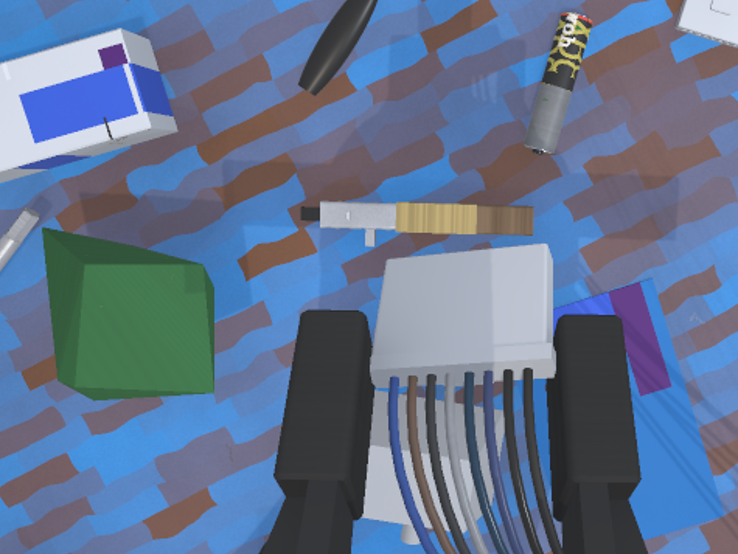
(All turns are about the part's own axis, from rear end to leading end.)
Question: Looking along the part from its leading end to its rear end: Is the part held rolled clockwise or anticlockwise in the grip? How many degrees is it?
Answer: 17° clockwise
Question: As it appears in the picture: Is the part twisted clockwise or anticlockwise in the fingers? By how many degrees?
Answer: 17° anticlockwise
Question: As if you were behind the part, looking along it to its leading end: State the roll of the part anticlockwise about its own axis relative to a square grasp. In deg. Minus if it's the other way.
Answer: 17
